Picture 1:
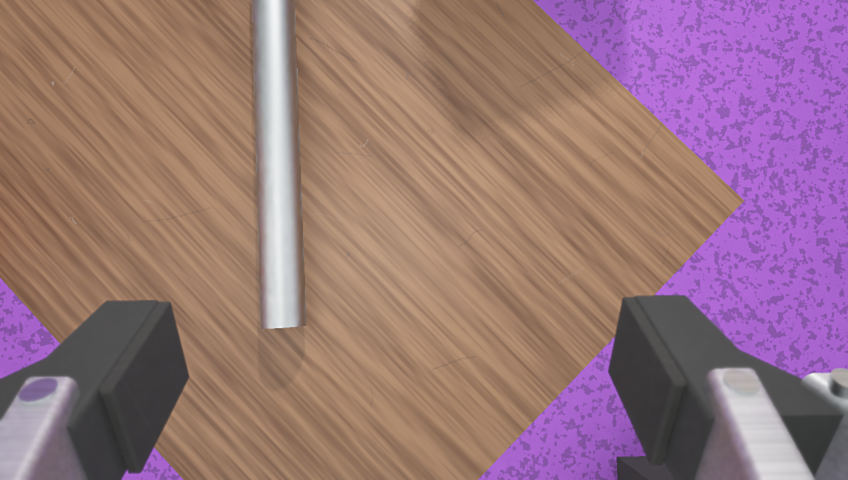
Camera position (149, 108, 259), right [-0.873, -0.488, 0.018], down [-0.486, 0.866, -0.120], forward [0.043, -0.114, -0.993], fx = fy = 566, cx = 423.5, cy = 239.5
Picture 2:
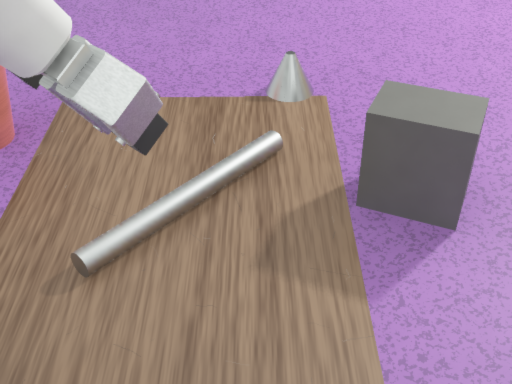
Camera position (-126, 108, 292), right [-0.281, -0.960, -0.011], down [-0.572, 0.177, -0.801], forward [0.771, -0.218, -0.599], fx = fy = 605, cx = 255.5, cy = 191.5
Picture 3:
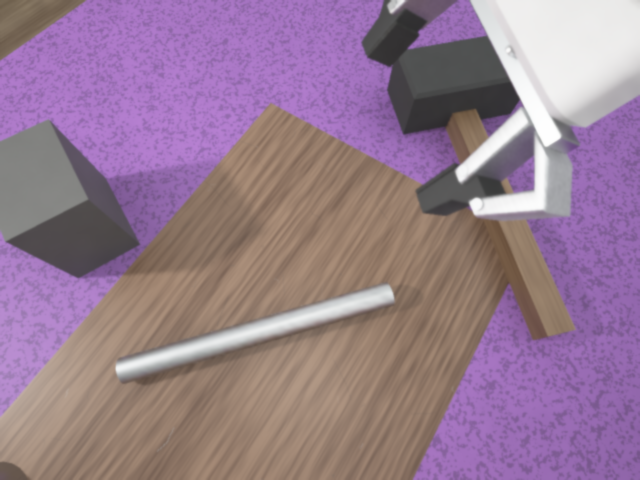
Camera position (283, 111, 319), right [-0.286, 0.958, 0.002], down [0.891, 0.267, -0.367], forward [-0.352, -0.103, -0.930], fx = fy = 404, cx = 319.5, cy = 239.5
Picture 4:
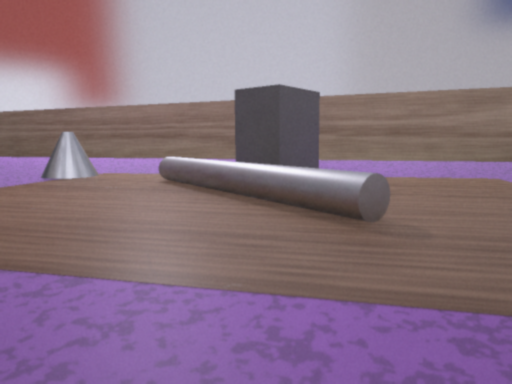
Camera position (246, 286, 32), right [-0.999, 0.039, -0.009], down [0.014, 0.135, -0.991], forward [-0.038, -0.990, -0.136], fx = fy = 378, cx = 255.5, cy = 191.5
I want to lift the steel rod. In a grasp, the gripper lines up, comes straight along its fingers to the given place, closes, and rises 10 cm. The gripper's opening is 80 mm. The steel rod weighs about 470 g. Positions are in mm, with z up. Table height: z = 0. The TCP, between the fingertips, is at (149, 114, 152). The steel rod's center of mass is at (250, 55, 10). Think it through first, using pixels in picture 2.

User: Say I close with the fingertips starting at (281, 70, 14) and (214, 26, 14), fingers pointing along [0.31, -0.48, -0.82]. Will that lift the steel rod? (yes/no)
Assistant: Open fingertips: (164, 171) and (238, 210)
Their height above the table: 14 mm
Way in: clear.
The fingers overlap it by 13 mm from their tips.
Width at the pads: 18 mm
Once gripped, the pads press on it head-on.
Weight: about 470 g
Center of mass: (189, 194)
The pads can hold that.
Answer: yes
